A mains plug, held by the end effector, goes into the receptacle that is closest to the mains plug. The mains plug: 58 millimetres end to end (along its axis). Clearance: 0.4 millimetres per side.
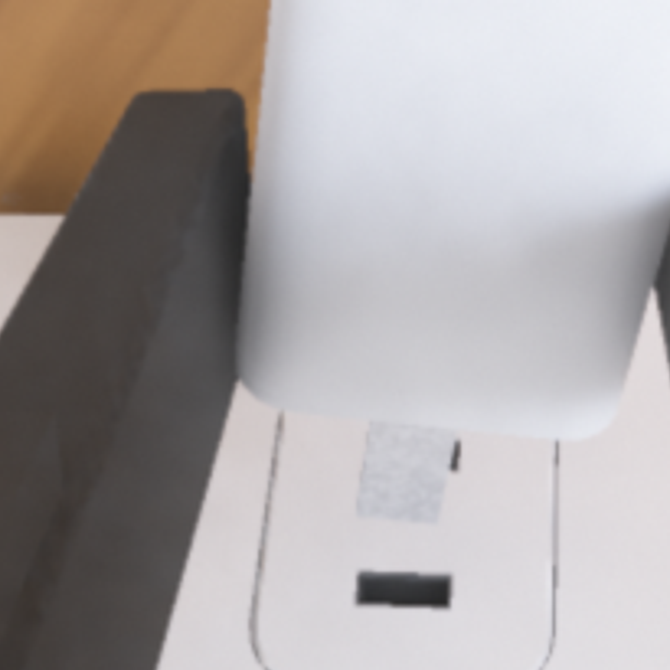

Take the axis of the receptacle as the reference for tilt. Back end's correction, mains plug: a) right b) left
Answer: b

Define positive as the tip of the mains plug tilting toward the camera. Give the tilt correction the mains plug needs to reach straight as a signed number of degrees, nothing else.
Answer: -7

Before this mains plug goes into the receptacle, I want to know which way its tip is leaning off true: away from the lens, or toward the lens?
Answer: Toward the lens

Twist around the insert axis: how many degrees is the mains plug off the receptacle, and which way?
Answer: 3°, counterclockwise

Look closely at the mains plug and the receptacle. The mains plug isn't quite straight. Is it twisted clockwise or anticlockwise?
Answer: anticlockwise

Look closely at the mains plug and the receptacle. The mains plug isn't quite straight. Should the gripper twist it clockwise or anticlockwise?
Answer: clockwise
